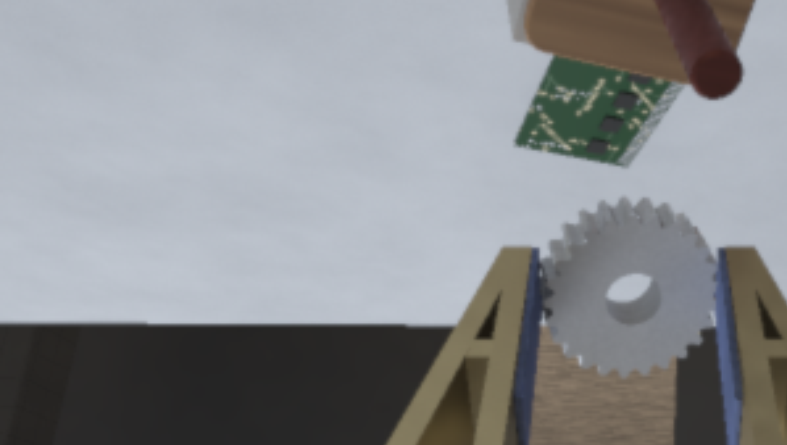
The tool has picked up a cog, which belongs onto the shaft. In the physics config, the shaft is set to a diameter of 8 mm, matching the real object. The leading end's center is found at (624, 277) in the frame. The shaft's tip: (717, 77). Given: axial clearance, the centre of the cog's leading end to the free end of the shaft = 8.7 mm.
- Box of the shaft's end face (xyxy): [695, 56, 739, 97]
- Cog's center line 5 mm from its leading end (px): (630, 292)
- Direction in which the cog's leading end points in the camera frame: [-0.18, -0.46, 0.87]
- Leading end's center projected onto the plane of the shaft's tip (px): (617, 246)
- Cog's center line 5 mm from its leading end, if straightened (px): (629, 296)

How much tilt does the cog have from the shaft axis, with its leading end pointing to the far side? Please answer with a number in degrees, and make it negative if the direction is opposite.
6.7

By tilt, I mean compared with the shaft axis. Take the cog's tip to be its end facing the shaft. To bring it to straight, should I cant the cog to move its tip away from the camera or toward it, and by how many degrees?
Tip toward the camera, 6.7°

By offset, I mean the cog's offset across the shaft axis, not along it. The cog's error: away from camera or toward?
Away from the camera.

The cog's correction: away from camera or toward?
Toward the camera.

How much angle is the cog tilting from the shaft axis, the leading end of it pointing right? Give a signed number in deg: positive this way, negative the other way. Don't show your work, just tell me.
-4.8

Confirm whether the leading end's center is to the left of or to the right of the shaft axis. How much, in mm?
23.0 mm left
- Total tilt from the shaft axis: 8.2°
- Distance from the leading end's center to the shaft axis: 32.1 mm
